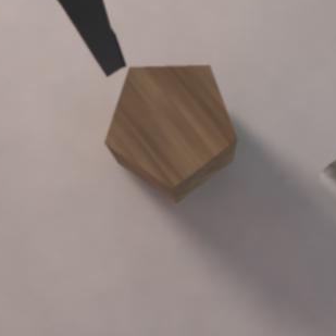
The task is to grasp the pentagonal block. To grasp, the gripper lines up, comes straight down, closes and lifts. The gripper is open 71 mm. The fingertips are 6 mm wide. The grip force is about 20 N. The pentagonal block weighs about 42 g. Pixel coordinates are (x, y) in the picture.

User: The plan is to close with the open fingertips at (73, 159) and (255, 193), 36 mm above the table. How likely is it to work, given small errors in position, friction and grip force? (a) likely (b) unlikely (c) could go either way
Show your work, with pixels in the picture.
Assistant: Way in: clear.
The fingers overlap it by 7 mm from their tips.
They meet a corner or a slope.
That's too steep for friction to hold.
Answer: b
